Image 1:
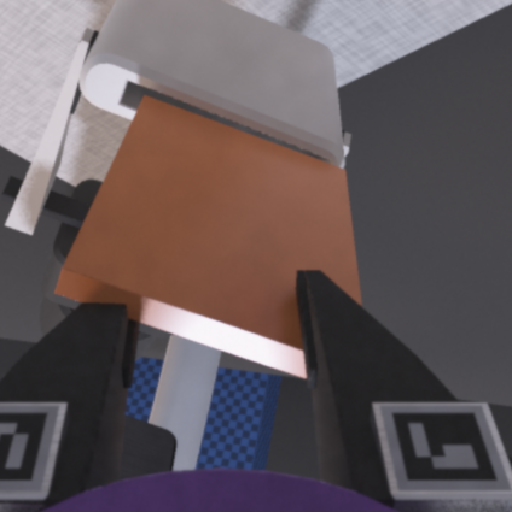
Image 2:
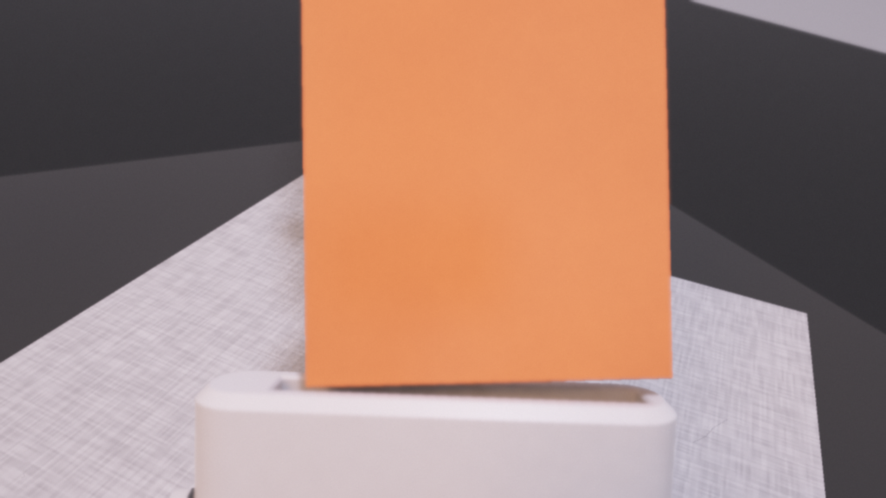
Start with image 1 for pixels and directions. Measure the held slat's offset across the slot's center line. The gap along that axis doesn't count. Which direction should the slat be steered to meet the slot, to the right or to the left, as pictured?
It should be steered to the left.

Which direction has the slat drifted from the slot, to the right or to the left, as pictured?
It has drifted to the right.

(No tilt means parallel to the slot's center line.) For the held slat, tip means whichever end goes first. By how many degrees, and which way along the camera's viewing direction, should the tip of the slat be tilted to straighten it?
6° toward the camera

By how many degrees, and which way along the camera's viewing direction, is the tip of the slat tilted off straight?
6° away from the camera

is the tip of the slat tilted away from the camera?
yes

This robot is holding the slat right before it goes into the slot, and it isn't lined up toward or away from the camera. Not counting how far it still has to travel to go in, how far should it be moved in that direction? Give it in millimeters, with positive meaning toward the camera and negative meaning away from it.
+1.4 mm

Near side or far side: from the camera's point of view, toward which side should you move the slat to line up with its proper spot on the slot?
Near side

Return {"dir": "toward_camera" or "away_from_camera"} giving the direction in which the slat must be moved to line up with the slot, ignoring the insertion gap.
{"dir": "toward_camera"}

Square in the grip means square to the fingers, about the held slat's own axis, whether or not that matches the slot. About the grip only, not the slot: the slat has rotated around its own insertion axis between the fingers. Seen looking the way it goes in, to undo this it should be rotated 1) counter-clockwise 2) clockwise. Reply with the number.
1

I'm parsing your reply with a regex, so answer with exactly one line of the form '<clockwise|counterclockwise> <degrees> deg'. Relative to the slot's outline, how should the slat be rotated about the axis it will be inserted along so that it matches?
clockwise 3 deg

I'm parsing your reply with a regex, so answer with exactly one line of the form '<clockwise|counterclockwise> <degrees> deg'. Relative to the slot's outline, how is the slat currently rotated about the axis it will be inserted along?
counterclockwise 3 deg
